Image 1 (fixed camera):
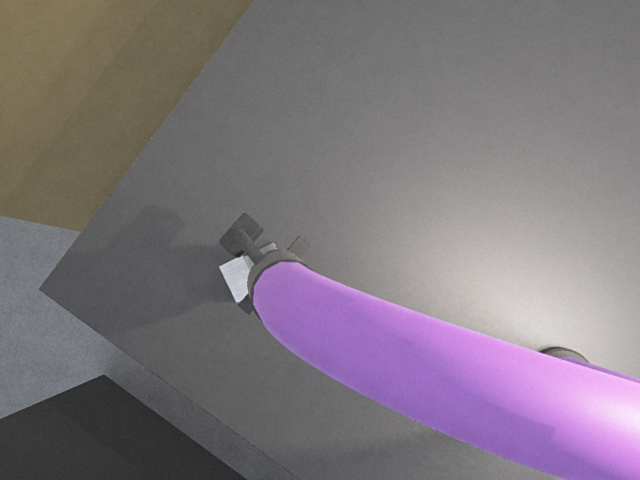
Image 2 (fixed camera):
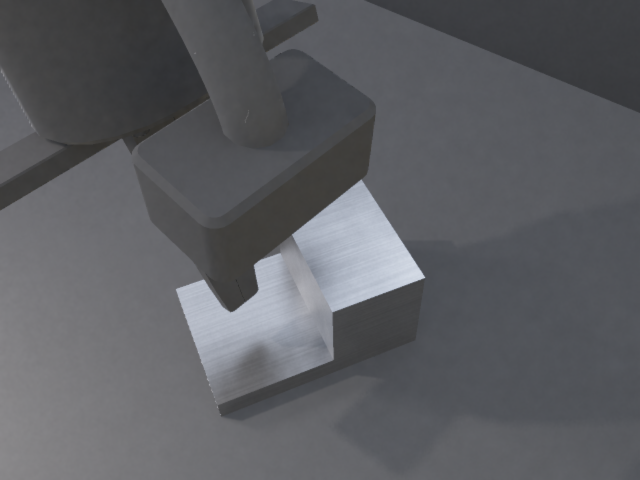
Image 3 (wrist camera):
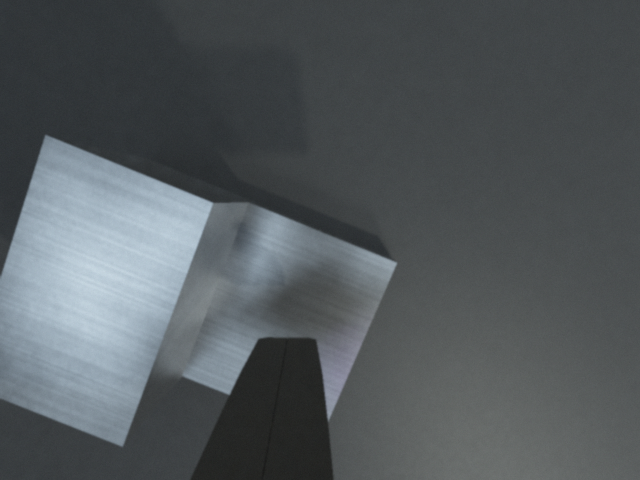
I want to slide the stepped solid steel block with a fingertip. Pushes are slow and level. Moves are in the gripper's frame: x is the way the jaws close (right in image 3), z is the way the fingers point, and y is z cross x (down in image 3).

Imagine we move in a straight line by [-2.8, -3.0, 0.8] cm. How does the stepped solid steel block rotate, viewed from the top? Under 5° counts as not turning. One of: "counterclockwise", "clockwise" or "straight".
counterclockwise

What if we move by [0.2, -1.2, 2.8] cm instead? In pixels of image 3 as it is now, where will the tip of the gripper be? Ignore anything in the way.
[304, 251]

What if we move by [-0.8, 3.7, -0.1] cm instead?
[263, 455]

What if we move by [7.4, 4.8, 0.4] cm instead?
[547, 473]

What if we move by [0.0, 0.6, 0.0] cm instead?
[289, 364]

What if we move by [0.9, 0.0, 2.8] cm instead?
[325, 288]

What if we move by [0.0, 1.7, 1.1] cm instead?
[294, 367]
